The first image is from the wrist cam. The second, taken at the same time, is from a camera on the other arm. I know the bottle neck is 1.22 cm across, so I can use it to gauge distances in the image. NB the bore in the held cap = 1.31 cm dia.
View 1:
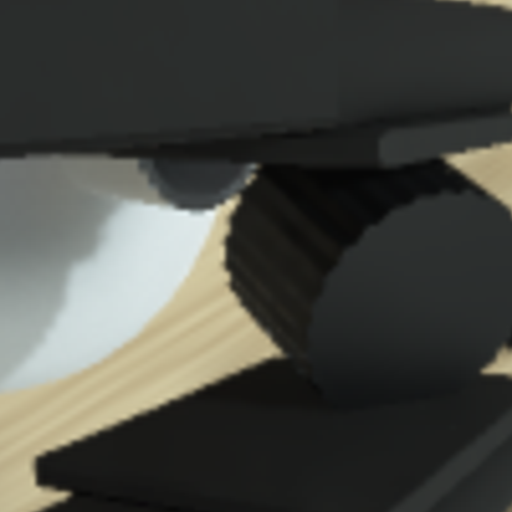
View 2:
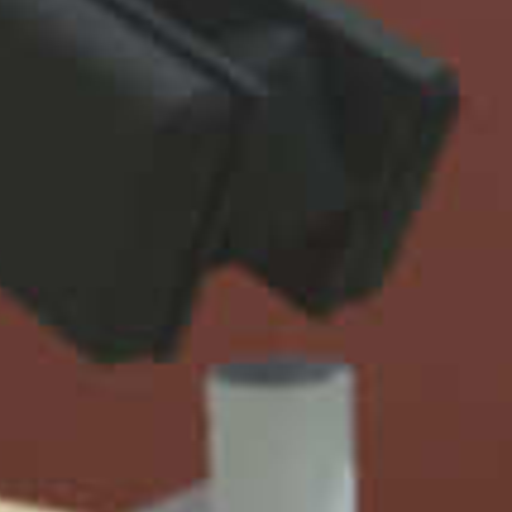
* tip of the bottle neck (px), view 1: [201, 135]
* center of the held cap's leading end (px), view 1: [333, 227]
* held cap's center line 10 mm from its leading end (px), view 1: [405, 293]
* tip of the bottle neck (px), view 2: [279, 370]
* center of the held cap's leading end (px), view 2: [250, 220]
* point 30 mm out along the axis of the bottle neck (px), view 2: [266, 4]
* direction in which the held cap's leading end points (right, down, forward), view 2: [0.34, 0.82, 0.46]
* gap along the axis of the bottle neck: 13.5 mm
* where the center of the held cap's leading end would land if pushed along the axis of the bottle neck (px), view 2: [257, 387]
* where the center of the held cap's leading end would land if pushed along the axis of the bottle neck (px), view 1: [227, 211]
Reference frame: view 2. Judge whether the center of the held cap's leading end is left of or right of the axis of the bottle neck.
left
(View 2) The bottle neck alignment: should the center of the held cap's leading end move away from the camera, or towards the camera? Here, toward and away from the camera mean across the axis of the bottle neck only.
away
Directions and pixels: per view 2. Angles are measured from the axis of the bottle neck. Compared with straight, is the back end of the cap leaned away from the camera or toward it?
Toward the camera
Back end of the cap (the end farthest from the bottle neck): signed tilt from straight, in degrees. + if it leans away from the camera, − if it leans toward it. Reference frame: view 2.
-12°
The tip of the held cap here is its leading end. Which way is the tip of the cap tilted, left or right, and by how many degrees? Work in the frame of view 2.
Right, 19 degrees
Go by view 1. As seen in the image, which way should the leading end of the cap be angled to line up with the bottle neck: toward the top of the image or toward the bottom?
bottom
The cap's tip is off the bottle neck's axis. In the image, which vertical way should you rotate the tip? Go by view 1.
Down
